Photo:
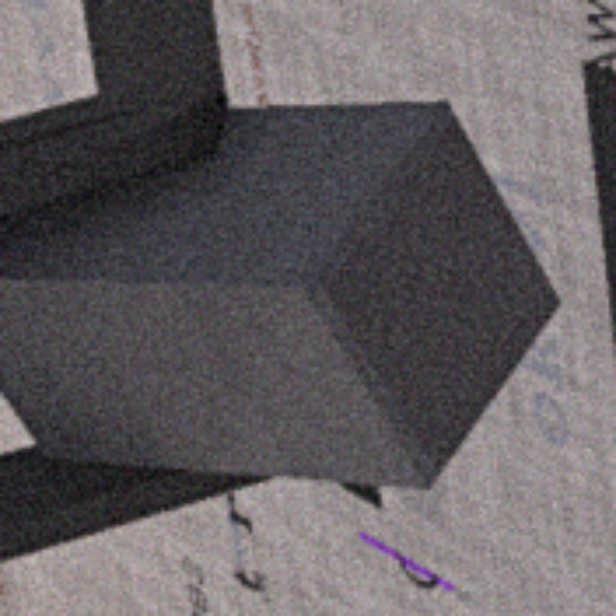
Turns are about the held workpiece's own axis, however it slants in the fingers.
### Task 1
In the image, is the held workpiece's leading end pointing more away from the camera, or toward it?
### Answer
Toward
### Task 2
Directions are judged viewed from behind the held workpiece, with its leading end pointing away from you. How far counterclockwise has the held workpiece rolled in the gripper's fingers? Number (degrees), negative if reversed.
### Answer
-14
